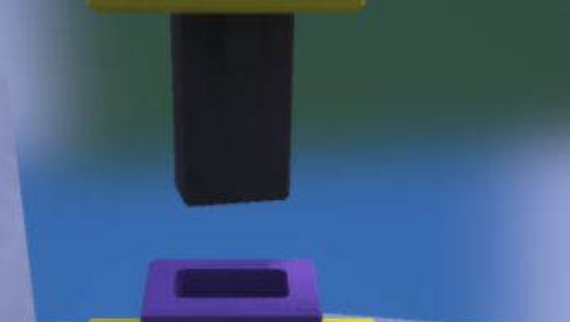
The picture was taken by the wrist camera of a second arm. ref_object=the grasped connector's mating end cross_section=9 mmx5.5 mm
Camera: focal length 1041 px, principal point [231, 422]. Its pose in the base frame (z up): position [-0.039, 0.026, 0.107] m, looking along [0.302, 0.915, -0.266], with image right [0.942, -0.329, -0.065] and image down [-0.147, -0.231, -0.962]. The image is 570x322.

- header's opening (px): [231, 283]
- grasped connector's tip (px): [231, 194]
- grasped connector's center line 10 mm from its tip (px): [231, 73]
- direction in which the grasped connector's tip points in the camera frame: [0.00, 0.86, 0.52]
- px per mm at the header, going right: 11.8
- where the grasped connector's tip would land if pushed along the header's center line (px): [231, 261]
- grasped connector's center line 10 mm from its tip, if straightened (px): [231, 73]
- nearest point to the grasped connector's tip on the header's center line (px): [231, 213]

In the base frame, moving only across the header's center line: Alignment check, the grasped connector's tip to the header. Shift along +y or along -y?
-y

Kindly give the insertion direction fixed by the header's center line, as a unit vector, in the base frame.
[0.03, 0.27, -0.96]

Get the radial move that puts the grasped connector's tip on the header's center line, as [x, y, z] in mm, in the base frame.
[-1.6, -4.3, -1.3]

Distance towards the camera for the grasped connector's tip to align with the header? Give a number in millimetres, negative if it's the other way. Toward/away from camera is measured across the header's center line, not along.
4.8

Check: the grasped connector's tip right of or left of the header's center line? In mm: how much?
0.0 mm

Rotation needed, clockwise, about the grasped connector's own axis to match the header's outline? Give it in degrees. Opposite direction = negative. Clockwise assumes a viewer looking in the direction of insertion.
12

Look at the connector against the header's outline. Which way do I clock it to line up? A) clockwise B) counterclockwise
A
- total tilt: 0°
